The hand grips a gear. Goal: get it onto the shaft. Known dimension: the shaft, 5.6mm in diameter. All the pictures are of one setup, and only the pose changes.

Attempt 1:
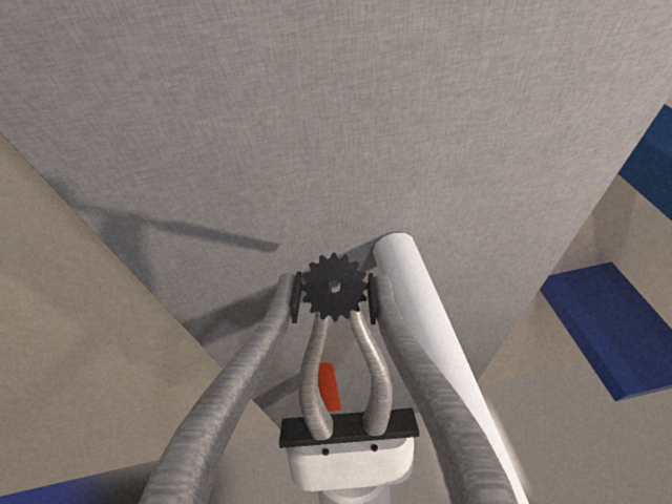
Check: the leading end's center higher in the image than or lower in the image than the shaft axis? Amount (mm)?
Lower, 0.4 mm
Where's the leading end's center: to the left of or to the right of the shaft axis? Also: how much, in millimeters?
0.0 mm
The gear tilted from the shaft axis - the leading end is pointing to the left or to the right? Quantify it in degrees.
0°
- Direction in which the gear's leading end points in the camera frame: [0.00, -0.02, 1.00]

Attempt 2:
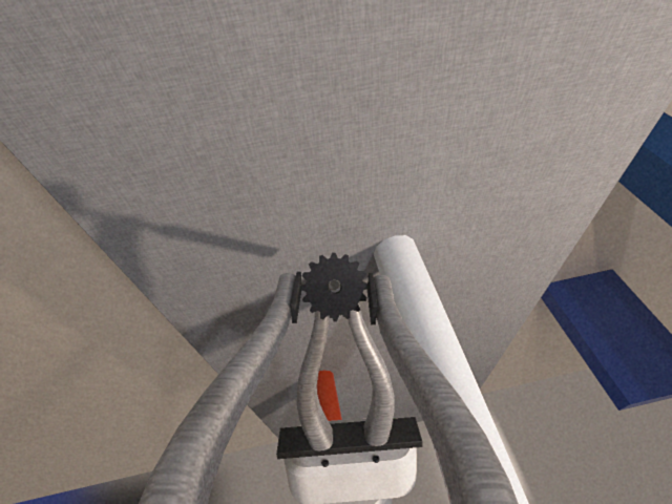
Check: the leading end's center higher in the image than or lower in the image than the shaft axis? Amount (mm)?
0.0 mm
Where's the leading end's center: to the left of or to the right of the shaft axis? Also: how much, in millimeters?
0.0 mm
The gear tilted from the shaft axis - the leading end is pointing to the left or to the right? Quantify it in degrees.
0°
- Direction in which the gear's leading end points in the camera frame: [0.00, 0.01, 1.00]

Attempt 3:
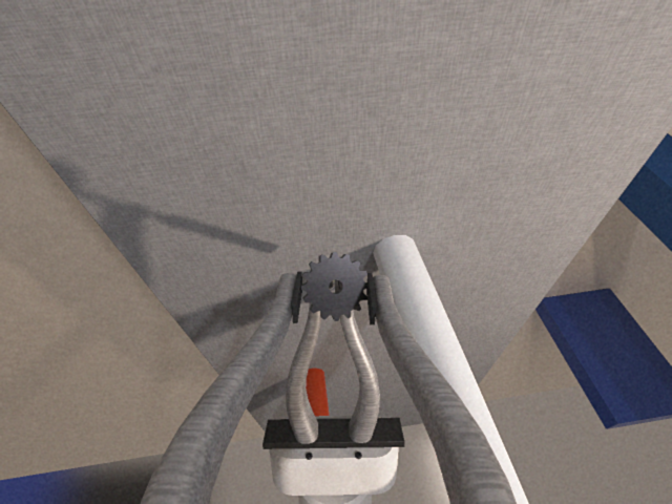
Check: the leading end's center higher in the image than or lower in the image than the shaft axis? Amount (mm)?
Higher, 0.2 mm
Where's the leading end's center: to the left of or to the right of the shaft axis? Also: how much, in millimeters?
Right, 2.3 mm
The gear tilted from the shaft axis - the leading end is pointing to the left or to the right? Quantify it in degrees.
Left, 8°
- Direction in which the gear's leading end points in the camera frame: [-0.15, 0.02, 0.99]

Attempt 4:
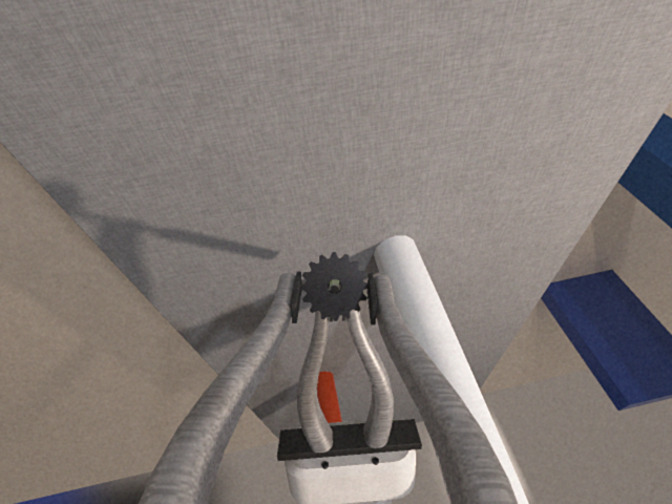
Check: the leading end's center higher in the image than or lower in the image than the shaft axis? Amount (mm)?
Higher, 2.7 mm
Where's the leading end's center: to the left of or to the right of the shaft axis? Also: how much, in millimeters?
Left, 0.1 mm
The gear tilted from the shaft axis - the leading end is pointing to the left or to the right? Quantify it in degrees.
Left, 2°
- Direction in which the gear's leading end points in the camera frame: [-0.04, 0.02, 1.00]

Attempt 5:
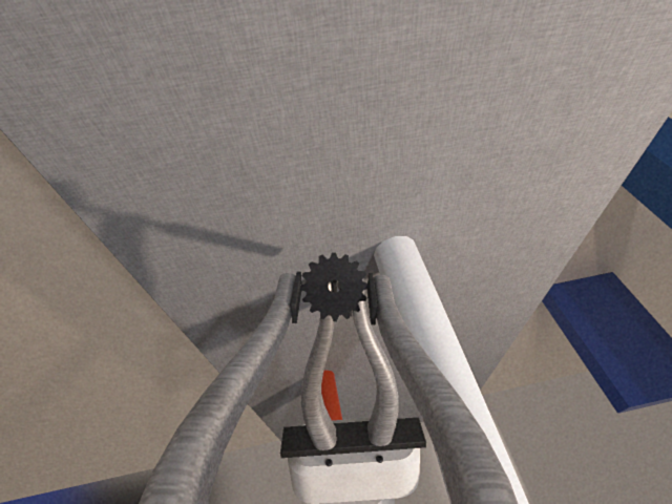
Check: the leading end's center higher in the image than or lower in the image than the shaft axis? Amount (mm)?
Lower, 0.2 mm
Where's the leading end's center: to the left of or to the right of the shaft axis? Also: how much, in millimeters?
Left, 3.6 mm
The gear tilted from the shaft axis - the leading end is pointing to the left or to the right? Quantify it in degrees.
Right, 2°
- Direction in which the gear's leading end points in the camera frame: [0.03, 0.01, 1.00]

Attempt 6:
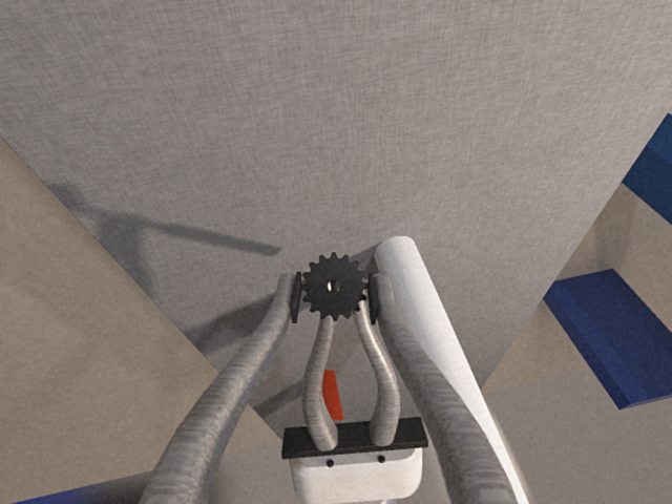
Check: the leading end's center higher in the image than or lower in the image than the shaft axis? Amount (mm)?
Lower, 0.7 mm
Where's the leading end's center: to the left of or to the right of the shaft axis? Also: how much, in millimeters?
Left, 3.5 mm
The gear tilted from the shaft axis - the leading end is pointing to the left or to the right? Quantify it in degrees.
0°
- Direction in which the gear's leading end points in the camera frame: [0.00, 0.02, 1.00]

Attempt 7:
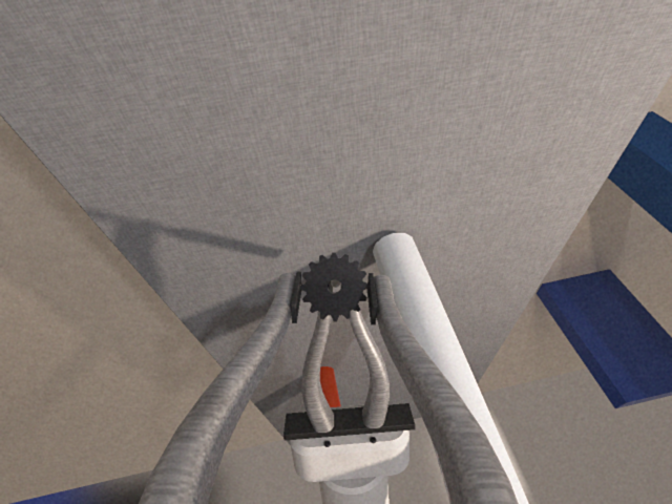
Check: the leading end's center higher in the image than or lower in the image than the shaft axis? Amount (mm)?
Higher, 1.0 mm
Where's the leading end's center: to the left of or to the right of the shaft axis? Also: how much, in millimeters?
Left, 0.8 mm
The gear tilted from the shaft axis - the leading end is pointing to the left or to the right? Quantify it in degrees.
0°
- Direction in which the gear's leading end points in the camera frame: [0.00, 0.01, 1.00]
